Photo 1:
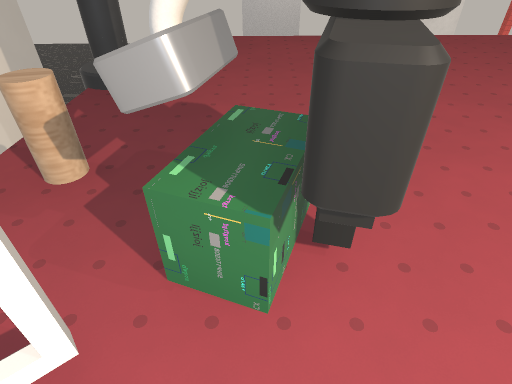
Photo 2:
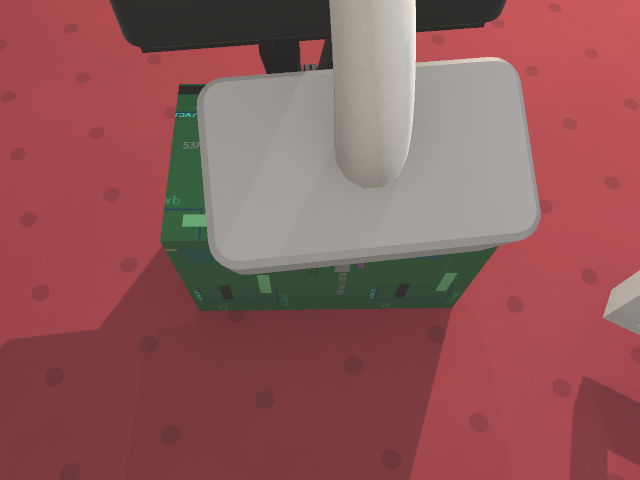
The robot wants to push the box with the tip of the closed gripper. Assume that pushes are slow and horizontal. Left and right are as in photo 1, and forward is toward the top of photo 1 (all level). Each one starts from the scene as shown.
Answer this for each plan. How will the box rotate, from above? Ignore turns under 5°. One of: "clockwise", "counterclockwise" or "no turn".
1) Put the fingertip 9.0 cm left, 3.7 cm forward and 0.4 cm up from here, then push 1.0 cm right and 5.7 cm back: counterclockwise
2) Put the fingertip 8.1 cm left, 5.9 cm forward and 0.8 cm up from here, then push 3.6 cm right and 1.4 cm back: clockwise
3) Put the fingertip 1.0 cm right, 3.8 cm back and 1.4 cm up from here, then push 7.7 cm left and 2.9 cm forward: clockwise
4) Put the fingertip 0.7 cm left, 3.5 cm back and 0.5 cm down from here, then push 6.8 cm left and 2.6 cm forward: clockwise
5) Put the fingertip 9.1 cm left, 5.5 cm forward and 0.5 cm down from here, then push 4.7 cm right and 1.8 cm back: clockwise
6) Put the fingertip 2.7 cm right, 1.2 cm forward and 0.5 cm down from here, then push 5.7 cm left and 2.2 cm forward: counterclockwise
